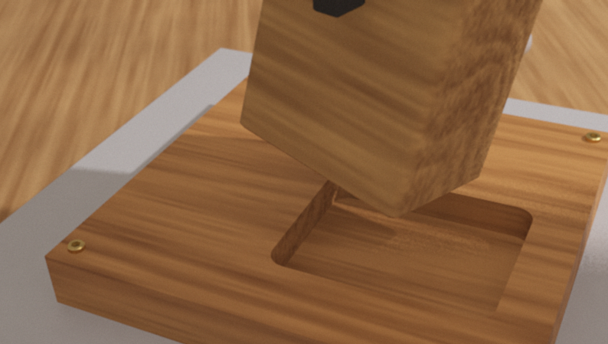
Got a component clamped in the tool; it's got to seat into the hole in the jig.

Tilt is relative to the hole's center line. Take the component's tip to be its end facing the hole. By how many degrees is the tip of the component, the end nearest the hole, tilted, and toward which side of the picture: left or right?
14° to the left

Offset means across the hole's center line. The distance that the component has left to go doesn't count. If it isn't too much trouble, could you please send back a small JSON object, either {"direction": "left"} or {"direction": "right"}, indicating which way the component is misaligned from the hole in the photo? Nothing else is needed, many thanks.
{"direction": "left"}

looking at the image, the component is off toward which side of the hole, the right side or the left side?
the left side

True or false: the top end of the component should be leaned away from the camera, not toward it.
False

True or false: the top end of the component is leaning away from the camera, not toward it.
True

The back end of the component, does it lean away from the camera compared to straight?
Yes

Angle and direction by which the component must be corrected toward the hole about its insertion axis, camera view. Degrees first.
16° counterclockwise

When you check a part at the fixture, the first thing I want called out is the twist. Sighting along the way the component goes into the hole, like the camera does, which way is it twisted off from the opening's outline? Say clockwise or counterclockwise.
clockwise

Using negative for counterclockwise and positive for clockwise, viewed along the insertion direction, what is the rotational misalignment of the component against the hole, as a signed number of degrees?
+16°

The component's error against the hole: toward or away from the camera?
Away
